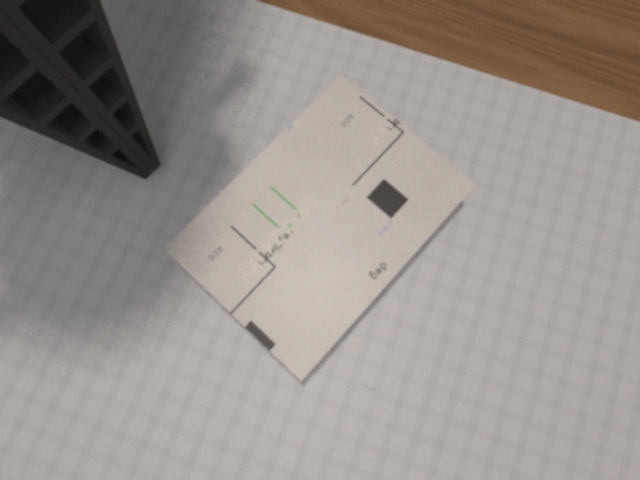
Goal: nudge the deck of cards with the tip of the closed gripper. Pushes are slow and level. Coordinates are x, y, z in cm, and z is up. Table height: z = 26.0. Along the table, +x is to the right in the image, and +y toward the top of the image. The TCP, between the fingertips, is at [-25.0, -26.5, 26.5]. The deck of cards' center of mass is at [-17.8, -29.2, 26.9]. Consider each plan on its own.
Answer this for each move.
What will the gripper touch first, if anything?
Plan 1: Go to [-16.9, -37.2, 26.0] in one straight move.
The deck of cards
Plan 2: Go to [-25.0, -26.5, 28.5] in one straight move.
Nothing
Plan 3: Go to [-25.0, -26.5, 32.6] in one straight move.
Nothing
